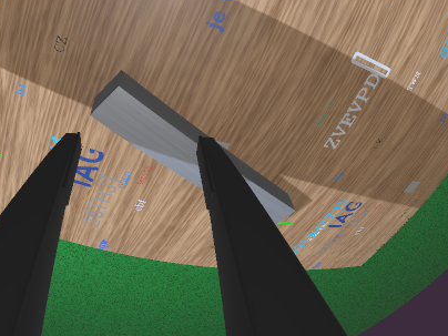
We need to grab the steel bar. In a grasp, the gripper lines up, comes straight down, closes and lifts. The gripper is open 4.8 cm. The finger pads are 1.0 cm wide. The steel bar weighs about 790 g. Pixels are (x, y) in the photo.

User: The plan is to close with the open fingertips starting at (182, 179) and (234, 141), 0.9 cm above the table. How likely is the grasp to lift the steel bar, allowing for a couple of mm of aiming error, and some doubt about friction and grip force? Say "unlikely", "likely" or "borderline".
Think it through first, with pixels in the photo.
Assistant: Way in: clear.
The fingers overlap it by 1.2 cm from their tips.
Width at the pads: 2.6 cm
Once gripped, the pads press on it head-on.
Weight: about 790 g
Center of mass: (210, 166), 0.4 cm horizontally from the middle of where it's gripped
The pads can hold that.
Answer: likely
